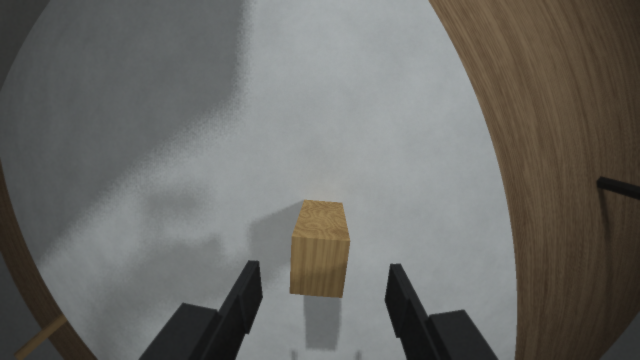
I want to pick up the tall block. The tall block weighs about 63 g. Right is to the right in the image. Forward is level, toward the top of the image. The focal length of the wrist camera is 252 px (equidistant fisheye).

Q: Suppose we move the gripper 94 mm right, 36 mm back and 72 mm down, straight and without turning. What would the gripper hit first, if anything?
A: The tall block
